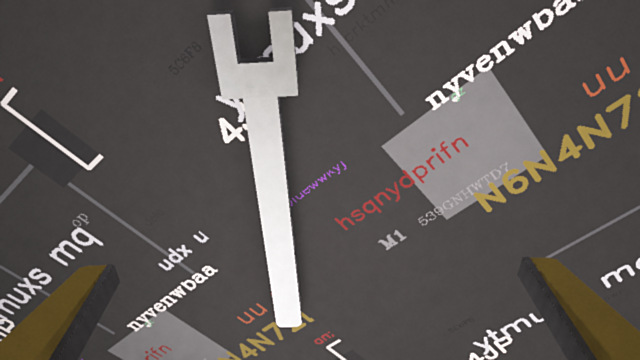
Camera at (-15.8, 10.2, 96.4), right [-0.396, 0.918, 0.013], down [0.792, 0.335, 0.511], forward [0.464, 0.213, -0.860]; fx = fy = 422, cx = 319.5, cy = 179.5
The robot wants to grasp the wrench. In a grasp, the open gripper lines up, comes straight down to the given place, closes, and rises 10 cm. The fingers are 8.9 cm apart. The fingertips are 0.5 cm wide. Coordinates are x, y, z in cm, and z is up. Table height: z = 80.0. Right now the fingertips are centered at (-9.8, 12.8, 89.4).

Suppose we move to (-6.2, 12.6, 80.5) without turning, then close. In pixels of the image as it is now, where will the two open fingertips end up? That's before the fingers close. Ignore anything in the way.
(176, 186) and (378, 183)

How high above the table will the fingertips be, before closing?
0.5 cm

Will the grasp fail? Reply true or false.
false

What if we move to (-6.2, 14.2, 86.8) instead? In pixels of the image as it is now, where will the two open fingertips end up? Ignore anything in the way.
(172, 308) and (450, 303)

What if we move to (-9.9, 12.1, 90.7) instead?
(52, 308) and (517, 300)

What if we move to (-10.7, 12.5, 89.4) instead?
(108, 238) and (531, 230)

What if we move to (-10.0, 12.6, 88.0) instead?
(130, 226) and (489, 220)

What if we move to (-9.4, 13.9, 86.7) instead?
(188, 228) and (498, 223)
